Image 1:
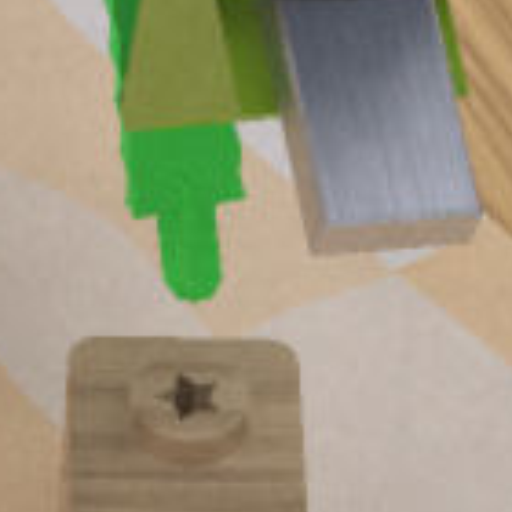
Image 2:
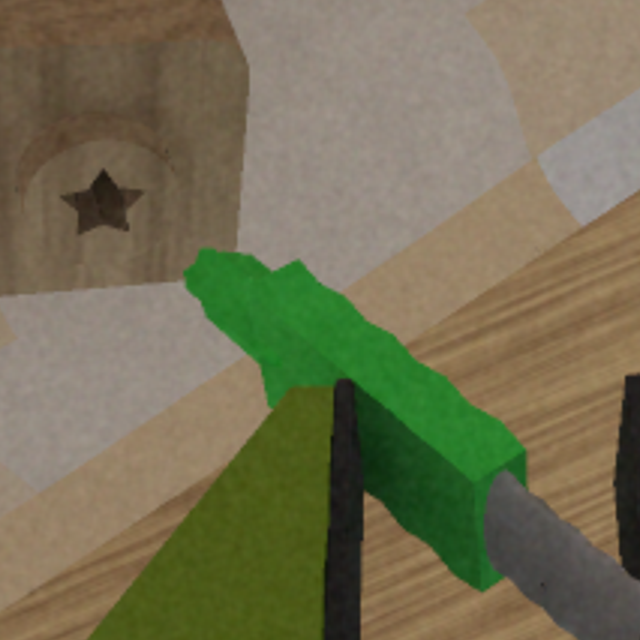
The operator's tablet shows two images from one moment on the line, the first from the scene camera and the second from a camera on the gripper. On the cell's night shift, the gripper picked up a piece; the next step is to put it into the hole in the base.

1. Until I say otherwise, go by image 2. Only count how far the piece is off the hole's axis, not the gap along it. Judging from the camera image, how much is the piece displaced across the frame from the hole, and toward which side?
6 mm toward the right

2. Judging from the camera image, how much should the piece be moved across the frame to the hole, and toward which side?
6 mm toward the left

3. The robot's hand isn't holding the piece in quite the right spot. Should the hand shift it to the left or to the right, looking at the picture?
It should shift it to the left.

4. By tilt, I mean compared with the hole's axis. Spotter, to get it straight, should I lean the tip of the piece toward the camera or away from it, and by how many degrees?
Toward the camera, 3°

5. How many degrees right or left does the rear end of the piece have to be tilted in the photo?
21° left.

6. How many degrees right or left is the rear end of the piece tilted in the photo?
21° right.

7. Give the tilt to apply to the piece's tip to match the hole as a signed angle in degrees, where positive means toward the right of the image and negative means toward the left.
+21°

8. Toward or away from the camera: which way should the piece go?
Toward the camera

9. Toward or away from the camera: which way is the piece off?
Away from the camera

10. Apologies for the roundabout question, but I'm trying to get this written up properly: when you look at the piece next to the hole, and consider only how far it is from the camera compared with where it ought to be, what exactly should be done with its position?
Move it closer to the camera

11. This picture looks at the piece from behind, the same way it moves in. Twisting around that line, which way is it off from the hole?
Counterclockwise.

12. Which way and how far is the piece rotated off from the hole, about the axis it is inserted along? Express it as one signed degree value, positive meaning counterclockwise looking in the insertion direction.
+11°
